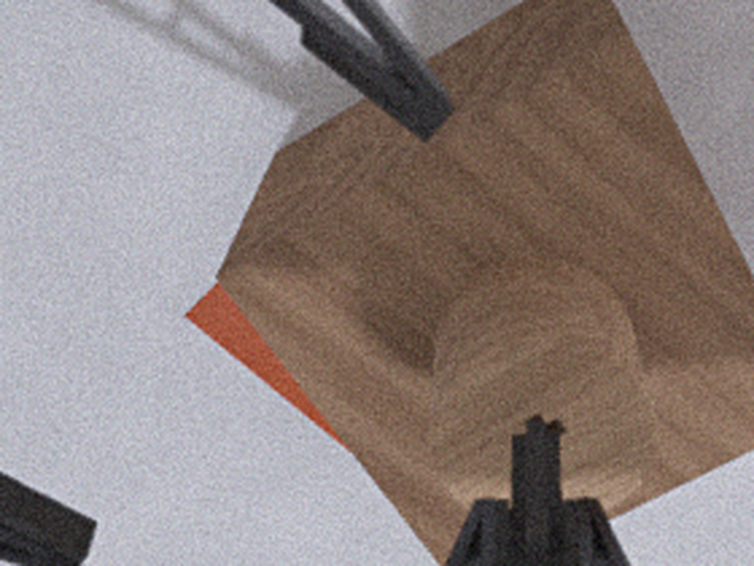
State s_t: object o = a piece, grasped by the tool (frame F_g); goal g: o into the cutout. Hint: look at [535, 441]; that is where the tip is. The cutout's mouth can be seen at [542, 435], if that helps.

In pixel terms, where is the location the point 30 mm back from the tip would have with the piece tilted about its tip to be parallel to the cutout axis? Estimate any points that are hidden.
[545, 551]
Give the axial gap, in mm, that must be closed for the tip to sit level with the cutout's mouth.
6 mm
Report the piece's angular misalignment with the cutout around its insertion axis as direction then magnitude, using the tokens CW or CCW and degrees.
CW 29
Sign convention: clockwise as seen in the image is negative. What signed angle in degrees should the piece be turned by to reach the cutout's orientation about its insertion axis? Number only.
29
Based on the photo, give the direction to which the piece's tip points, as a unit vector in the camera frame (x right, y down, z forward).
[-0.01, -0.54, 0.84]
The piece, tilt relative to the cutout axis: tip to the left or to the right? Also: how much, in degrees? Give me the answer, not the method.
Right, 2°
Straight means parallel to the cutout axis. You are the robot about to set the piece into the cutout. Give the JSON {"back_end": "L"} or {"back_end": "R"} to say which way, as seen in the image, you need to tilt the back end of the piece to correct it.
{"back_end": "R"}
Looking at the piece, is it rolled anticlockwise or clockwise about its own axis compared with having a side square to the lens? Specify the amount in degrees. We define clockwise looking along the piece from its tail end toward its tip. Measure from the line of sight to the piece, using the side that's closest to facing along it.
0°
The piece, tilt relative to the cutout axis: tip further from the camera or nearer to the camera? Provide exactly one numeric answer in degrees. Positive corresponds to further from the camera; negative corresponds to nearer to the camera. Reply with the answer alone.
-1
